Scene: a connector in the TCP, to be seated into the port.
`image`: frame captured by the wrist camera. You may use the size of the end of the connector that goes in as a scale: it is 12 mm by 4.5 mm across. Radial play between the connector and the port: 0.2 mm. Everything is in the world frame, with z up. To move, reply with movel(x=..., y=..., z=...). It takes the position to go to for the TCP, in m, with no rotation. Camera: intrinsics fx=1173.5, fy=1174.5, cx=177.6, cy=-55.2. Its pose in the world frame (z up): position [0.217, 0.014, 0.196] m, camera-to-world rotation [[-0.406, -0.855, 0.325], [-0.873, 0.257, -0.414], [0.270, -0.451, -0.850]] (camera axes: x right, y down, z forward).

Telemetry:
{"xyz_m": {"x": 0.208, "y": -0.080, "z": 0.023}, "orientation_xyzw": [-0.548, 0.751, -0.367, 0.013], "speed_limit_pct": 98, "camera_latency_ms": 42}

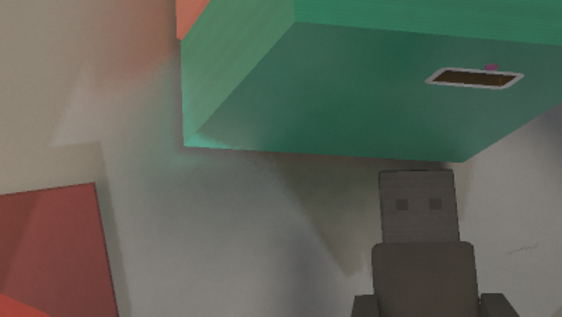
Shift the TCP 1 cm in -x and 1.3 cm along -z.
movel(x=0.198, y=-0.080, z=0.010)
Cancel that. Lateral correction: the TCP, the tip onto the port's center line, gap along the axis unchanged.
movel(x=0.207, y=-0.082, z=0.042)
